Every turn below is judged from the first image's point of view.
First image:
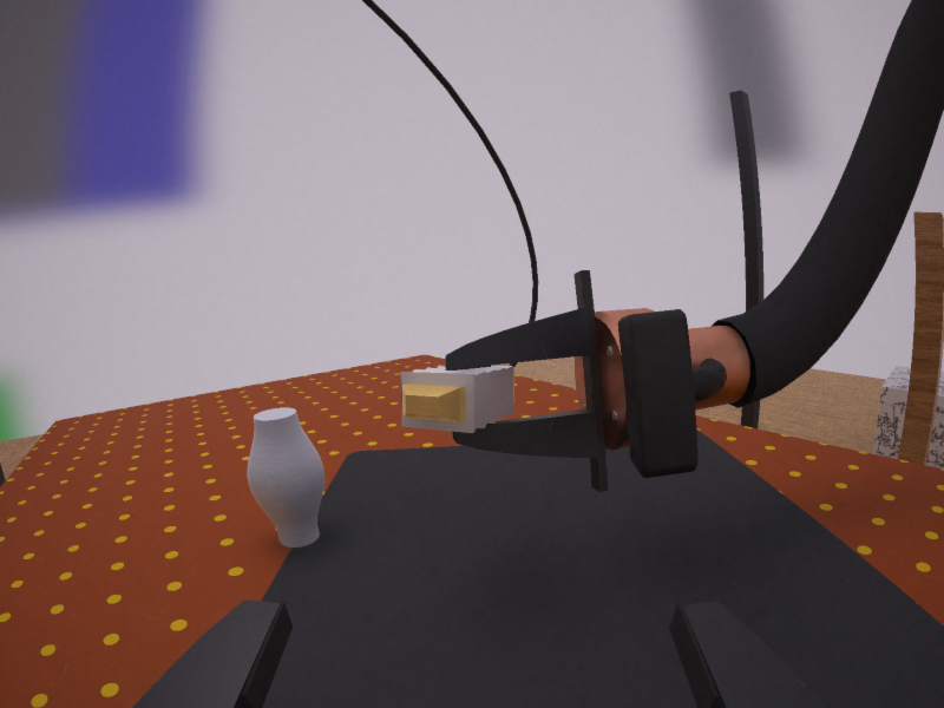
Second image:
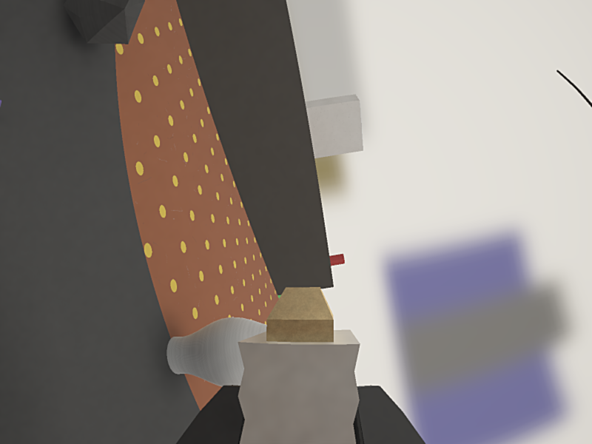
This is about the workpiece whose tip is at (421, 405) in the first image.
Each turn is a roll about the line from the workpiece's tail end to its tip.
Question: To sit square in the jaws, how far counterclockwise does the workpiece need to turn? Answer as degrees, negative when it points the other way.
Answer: 6
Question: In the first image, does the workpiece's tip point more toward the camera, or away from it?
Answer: Toward
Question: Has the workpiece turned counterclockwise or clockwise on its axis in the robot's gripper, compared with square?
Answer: Clockwise
